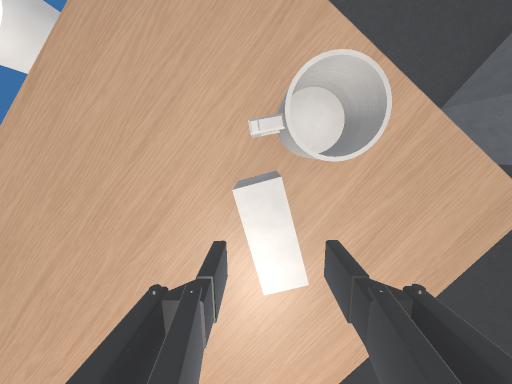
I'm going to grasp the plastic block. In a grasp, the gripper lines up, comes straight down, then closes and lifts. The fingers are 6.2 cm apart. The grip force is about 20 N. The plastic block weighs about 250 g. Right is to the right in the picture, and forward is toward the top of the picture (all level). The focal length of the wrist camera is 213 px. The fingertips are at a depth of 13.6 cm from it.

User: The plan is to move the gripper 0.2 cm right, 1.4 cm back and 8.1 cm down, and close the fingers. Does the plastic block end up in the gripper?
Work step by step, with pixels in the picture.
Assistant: Open fingertips: (241, 232) and (301, 231)
Their height above the table: 3.7 cm
Way in: clear.
The fingers overlap it by 1.9 cm from their tips.
Width at the pads: 5.2 cm
Once gripped, the pads press on it about 10° from head-on.
Weight: about 250 g
Center of mass: (270, 228), 0.1 cm horizontally from the middle of where it's gripped
The pads can hold that.
Answer: Yes.

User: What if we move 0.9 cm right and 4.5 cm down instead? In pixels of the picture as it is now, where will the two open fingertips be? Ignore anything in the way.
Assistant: (245, 232) and (319, 232)

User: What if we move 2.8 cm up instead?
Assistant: (219, 287) and (341, 287)

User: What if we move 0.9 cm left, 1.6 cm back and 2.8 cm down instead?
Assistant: (221, 260) and (300, 260)

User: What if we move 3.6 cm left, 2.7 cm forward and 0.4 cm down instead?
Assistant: (171, 216) and (268, 215)
